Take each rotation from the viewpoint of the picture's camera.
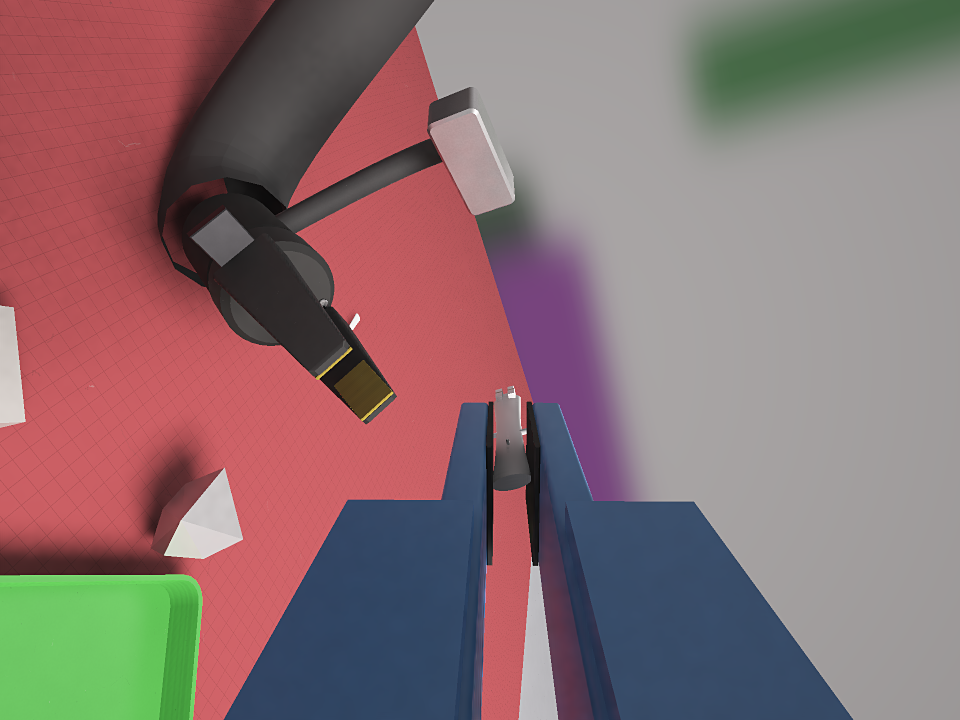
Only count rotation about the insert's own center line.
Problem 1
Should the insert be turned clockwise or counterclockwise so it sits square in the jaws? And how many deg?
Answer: 15° clockwise
